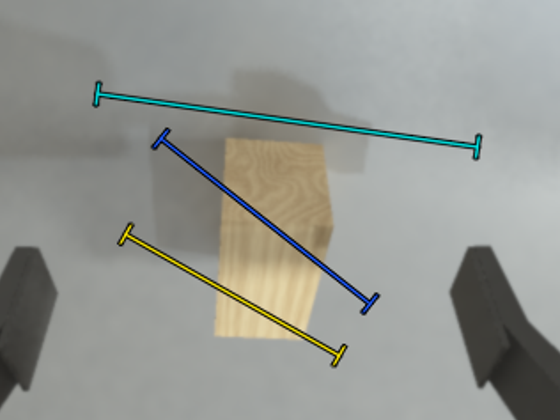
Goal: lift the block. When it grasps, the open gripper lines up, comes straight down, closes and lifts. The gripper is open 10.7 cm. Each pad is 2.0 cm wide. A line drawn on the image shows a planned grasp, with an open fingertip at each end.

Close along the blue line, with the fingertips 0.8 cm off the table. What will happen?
It's held firmly, and lifts cleanly.
